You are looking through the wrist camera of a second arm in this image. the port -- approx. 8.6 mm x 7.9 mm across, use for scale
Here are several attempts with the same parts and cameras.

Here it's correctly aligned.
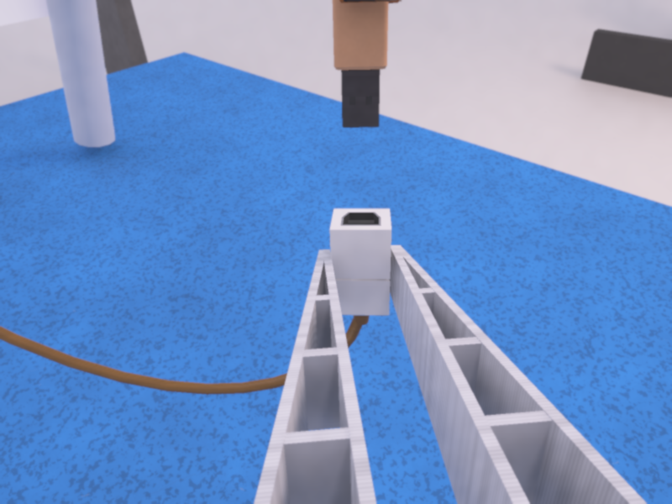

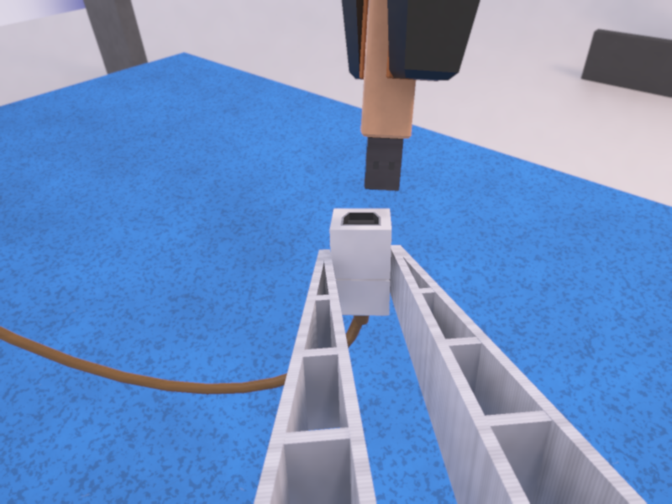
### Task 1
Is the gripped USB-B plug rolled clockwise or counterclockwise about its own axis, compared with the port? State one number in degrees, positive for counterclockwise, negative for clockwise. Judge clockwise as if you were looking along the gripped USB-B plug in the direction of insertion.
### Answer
3
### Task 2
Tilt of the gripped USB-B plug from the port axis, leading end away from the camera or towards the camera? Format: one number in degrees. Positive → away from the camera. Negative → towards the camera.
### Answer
-8
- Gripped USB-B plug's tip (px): (380, 187)
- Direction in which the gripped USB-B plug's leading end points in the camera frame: [-0.05, 0.95, 0.31]

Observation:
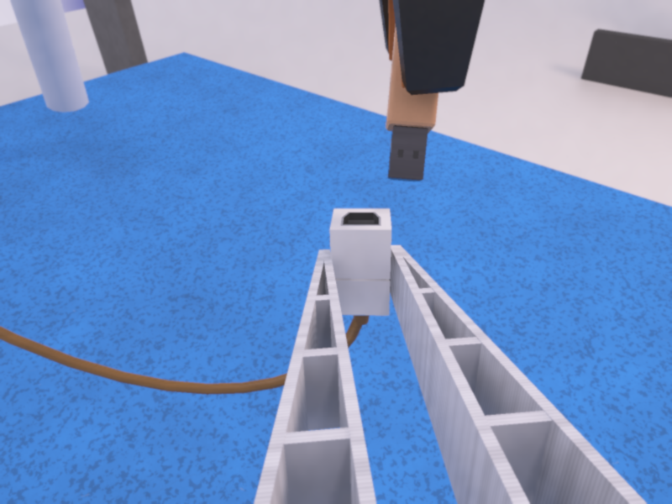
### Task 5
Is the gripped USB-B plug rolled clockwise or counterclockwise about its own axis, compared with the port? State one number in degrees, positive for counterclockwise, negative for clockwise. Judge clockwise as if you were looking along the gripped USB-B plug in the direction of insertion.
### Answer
0
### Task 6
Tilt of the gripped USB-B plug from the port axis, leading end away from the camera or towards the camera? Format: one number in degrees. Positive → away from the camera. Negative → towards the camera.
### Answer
-21
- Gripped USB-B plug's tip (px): (404, 179)
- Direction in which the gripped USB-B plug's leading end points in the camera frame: [-0.09, 0.99, 0.09]

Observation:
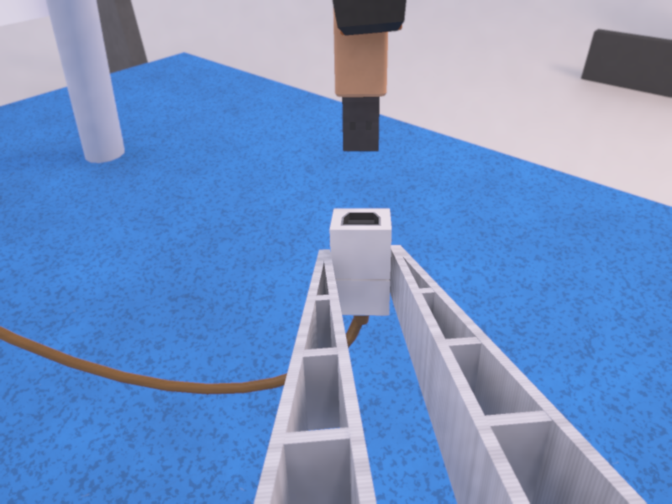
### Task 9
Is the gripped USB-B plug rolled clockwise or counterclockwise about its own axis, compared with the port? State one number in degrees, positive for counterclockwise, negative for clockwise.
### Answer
0
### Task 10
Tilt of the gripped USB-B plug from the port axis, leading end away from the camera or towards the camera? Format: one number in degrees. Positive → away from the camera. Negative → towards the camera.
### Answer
0
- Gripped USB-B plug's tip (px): (361, 147)
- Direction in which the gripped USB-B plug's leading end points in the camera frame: [0.02, 0.90, 0.44]

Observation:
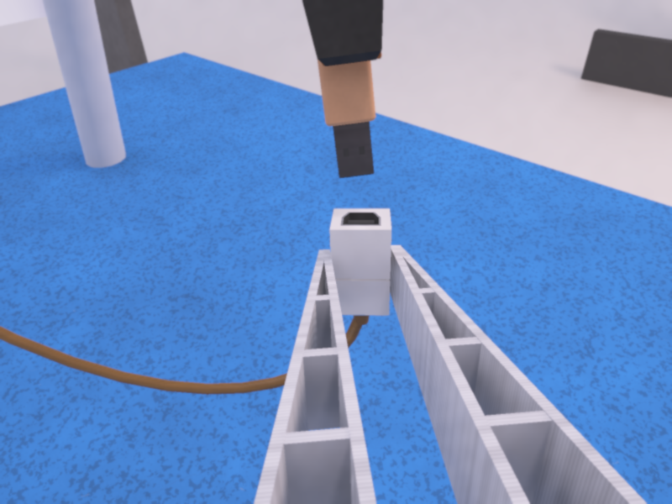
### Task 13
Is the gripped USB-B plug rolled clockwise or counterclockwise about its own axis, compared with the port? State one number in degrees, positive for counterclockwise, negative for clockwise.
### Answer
5
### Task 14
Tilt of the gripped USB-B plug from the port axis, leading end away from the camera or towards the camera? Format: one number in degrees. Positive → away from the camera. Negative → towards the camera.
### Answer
-3
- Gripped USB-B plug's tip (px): (355, 172)
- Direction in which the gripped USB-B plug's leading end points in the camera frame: [0.12, 0.91, 0.39]
